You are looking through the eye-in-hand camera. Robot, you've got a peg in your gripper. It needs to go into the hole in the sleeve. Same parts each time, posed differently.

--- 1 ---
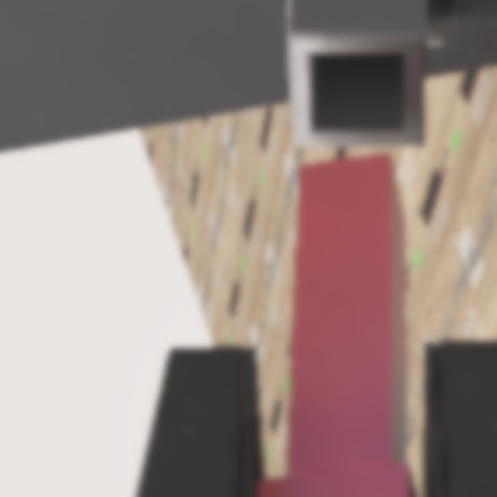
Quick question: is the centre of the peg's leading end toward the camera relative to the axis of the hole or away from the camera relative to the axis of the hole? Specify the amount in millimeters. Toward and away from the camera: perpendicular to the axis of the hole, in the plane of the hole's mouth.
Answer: away, 3.6 mm

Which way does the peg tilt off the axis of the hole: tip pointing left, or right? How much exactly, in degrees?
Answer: left, 2 degrees

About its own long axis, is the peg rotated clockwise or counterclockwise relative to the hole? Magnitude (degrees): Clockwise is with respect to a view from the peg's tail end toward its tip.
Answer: counterclockwise, 9 degrees

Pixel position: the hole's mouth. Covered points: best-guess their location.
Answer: (357, 94)

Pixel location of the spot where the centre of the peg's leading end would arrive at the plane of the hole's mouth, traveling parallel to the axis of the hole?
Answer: (356, 129)

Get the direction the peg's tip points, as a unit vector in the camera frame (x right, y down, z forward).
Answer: [0.02, -0.76, 0.65]

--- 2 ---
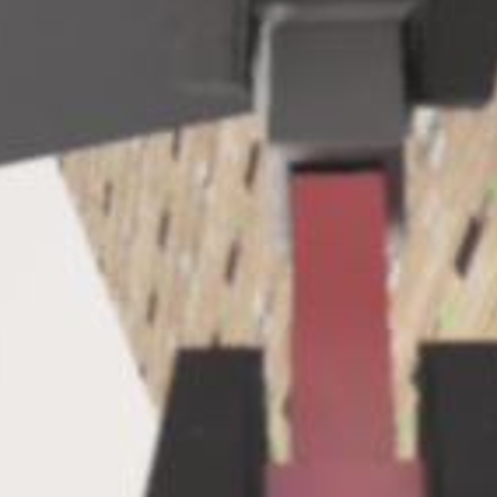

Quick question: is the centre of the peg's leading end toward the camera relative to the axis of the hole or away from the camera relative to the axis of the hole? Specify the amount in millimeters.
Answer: 0.0 mm

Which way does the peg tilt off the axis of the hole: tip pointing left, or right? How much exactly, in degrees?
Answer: 0 degrees

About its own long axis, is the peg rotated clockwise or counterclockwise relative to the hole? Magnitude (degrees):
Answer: 0 degrees

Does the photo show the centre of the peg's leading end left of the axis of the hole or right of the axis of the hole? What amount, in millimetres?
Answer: 0.0 mm

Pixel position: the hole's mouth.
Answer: (337, 199)

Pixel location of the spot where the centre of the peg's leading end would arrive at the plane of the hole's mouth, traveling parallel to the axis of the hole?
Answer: (337, 199)

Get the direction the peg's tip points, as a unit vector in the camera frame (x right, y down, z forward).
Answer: [-0.01, -0.71, 0.71]

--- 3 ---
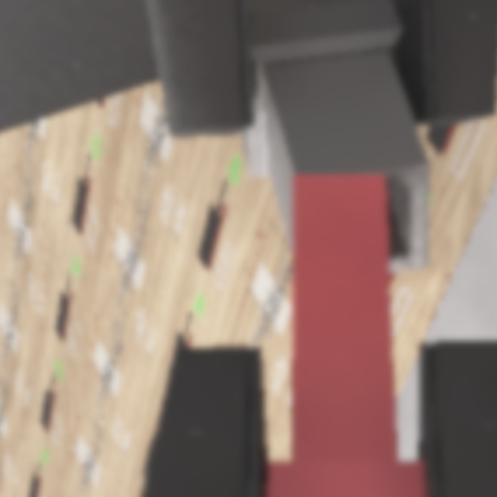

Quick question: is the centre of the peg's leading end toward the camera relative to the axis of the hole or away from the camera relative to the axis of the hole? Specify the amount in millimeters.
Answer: toward, 4.6 mm

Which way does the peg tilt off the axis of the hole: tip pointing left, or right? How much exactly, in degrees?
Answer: right, 10 degrees

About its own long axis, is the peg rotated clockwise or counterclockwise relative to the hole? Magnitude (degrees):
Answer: clockwise, 2 degrees

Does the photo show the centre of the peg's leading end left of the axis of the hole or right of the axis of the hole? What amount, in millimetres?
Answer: left, 1.7 mm

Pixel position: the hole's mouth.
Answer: (365, 229)

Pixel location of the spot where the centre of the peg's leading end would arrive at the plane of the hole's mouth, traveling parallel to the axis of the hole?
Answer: (332, 195)

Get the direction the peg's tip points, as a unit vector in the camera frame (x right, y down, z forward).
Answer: [-0.01, -0.71, 0.71]

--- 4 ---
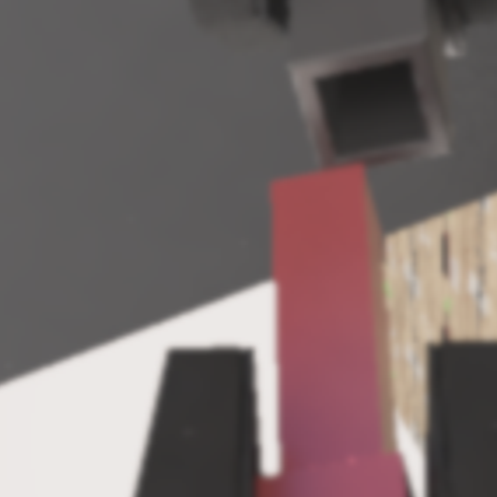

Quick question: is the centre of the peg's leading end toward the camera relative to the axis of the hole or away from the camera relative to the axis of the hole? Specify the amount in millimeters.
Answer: away, 7.0 mm

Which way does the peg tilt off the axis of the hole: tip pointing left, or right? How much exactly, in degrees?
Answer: left, 2 degrees

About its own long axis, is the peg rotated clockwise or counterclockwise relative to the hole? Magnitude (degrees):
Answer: clockwise, 1 degree

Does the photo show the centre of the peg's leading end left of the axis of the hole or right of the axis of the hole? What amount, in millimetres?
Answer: left, 3.8 mm

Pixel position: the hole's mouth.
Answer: (372, 110)

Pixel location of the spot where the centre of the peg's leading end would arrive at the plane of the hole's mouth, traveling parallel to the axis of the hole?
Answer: (327, 184)

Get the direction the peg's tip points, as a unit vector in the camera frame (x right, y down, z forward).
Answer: [-0.03, -0.72, 0.70]

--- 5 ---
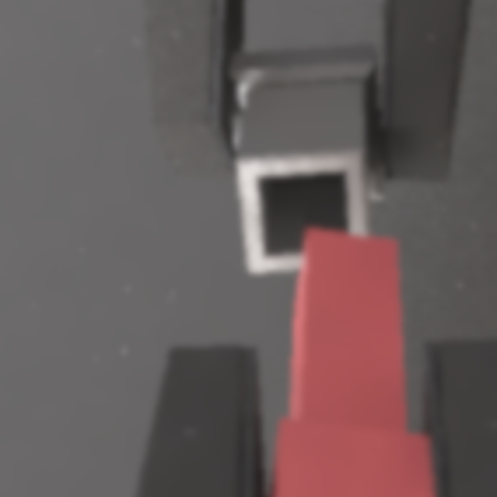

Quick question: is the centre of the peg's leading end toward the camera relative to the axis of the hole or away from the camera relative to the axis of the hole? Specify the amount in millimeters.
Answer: toward, 0.1 mm

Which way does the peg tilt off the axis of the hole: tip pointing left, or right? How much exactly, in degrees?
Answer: 0 degrees

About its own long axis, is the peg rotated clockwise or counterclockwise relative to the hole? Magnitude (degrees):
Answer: clockwise, 12 degrees

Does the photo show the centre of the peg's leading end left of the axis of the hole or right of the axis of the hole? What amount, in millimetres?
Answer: right, 3.6 mm

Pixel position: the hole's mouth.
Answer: (305, 214)

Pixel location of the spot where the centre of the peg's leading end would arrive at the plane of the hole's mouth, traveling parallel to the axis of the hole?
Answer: (345, 214)

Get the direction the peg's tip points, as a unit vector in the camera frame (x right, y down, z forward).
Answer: [0.01, -0.52, 0.85]

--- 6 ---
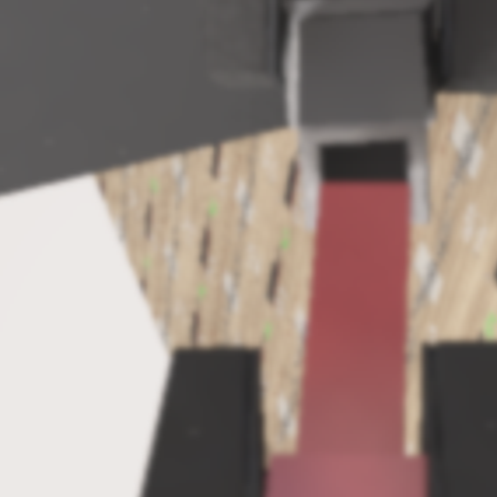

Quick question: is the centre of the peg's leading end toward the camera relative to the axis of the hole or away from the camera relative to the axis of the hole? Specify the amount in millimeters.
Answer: toward, 3.5 mm

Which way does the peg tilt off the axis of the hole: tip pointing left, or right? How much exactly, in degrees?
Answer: right, 3 degrees

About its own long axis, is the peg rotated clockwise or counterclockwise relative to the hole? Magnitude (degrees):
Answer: clockwise, 2 degrees

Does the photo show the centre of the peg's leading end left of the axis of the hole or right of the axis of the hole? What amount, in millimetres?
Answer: left, 0.1 mm

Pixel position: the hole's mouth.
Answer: (365, 179)

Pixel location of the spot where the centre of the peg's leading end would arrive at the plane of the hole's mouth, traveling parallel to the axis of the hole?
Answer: (362, 146)

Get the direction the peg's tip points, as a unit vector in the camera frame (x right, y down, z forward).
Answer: [0.05, -0.68, 0.73]

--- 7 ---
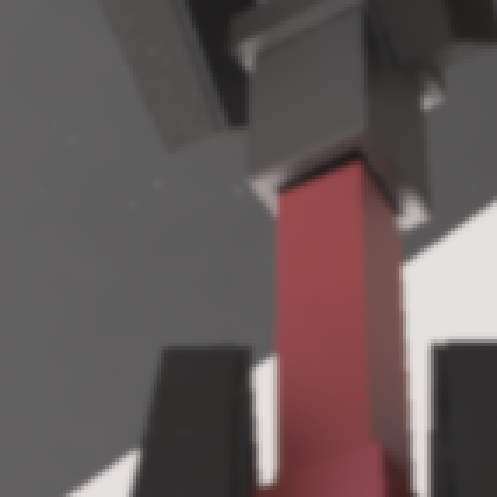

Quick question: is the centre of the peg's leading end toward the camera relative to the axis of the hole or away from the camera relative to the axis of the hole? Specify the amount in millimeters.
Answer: toward, 0.1 mm

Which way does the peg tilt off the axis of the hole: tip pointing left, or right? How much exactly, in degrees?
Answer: 0 degrees

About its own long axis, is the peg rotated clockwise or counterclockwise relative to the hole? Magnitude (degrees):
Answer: clockwise, 3 degrees

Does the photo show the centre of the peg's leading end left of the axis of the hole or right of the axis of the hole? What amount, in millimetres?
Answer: left, 0.1 mm

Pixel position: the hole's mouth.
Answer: (339, 201)

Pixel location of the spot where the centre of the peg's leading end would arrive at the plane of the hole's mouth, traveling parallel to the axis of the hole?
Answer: (338, 200)

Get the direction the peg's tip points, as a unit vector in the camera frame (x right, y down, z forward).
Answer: [-0.01, -0.71, 0.71]

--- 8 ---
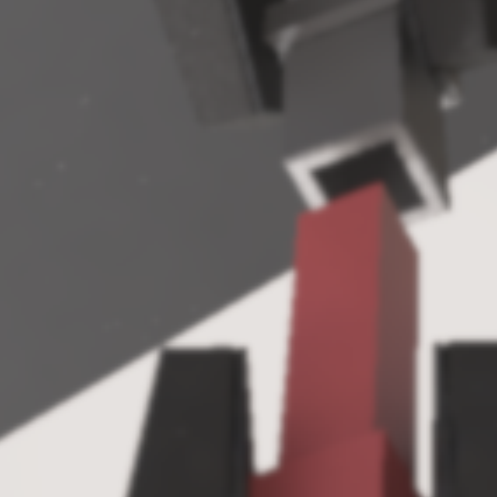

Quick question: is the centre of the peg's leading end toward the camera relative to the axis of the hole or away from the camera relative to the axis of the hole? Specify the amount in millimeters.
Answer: toward, 3.0 mm

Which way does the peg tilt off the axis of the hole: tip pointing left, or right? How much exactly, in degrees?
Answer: right, 3 degrees

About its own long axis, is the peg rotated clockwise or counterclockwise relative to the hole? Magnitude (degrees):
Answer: counterclockwise, 2 degrees

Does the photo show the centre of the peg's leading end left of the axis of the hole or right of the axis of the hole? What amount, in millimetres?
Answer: left, 0.9 mm

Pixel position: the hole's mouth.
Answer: (368, 188)

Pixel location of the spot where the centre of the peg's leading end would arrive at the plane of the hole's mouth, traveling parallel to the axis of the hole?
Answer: (357, 161)

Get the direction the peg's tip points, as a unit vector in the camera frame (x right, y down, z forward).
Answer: [0.04, -0.64, 0.76]
